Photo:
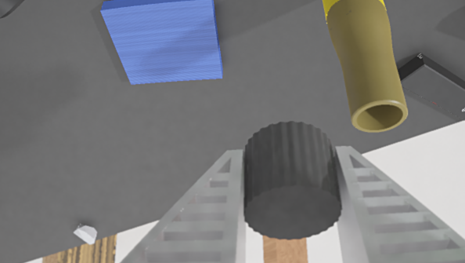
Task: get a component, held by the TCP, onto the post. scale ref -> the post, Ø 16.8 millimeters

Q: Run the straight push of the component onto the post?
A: Not yet. Swing the component's tail end 13° farther from the camera, pivoting on its leading end. Shift the component 26.0 mm right and 9.6 mm farther from the camera. Then guide it straight on.
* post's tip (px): [379, 117]
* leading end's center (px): [288, 153]
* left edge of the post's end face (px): [351, 121]
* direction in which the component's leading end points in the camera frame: [-0.02, -0.79, 0.62]
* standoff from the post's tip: 12.6 mm
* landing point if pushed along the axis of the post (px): [285, 112]
